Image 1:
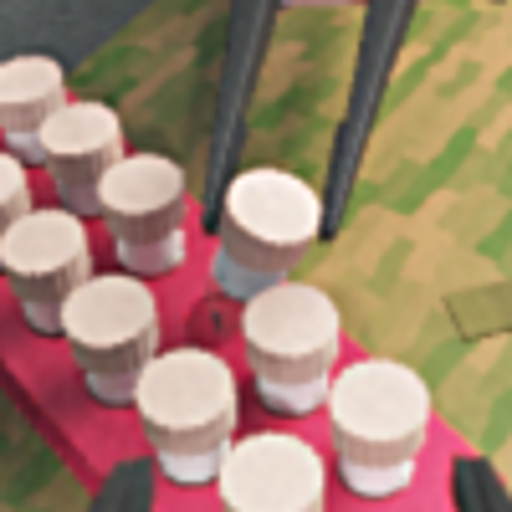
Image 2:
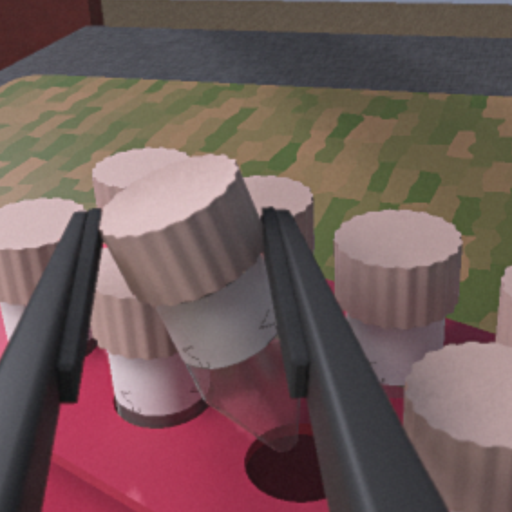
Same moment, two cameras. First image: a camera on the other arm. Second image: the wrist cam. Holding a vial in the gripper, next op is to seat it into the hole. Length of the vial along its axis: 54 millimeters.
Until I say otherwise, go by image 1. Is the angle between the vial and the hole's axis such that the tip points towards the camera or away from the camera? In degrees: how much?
Away, 5 degrees

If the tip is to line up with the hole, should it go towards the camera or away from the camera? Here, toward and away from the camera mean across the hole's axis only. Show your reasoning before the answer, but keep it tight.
Image 1: tip at (223, 329), hole at (218, 319)
Image 2: tip at (285, 442), hole at (300, 460)
Let g be the gap along the axis, d the offset away from image 1's camera, and s the offset to the right in image 1
s ≈ 1.2 mm
In image 1 it looks -2.9 mm out along the axis: 0.65 g + 0.76 d = -2.9
In image 2 it looks 3.2 mm out along the axis: 0.74 g - 0.63 d - 0.24 s = 3.2
Solving: g = 0.8 mm, d = -4.5 mm
=> Away

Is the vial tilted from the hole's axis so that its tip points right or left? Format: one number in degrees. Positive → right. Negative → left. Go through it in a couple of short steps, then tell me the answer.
Tip at (223, 329)
50 mm back along its center line: (271, 215)
If it were straight, that would be at (211, 201)
The difference has a component of 58.6 px right
At about 4.02 px/mm, that's 58.6 / 4.02 = 14.6 mm
Its upper end leans asin(14.6 / 50) = 17° that way, so its tip points left
=> -17
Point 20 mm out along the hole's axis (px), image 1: (213, 272)
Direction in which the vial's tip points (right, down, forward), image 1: [-0.34, 0.46, 0.82]
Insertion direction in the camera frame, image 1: [-0.04, 0.52, 0.85]
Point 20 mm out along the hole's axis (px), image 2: (297, 369)
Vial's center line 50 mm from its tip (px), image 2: (175, 212)
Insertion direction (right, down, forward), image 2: [0.06, 0.88, 0.47]
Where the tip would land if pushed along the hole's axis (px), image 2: (285, 446)
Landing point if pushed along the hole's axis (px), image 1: (224, 331)
